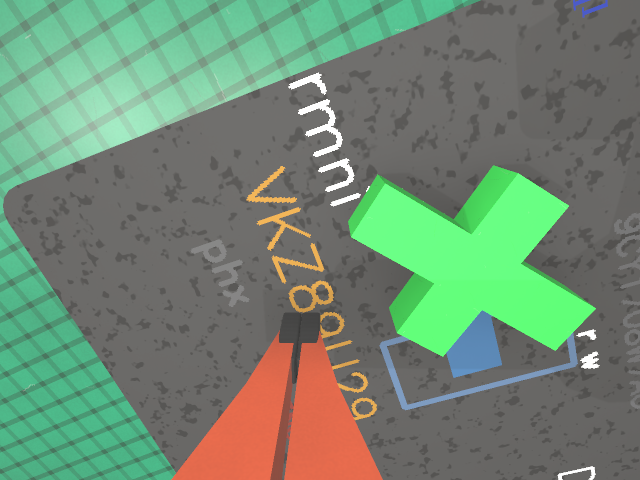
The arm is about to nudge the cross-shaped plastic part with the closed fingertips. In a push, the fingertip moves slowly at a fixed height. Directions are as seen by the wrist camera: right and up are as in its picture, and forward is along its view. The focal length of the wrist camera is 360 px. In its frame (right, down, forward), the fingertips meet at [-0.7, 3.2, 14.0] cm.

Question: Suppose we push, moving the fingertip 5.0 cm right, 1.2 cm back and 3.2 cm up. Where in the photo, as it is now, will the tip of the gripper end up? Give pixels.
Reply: [440, 240]

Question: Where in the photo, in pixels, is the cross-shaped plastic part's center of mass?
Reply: [467, 263]

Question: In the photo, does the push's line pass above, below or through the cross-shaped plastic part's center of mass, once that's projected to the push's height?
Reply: Above it

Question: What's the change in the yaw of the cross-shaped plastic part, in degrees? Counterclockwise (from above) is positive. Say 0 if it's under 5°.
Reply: -17
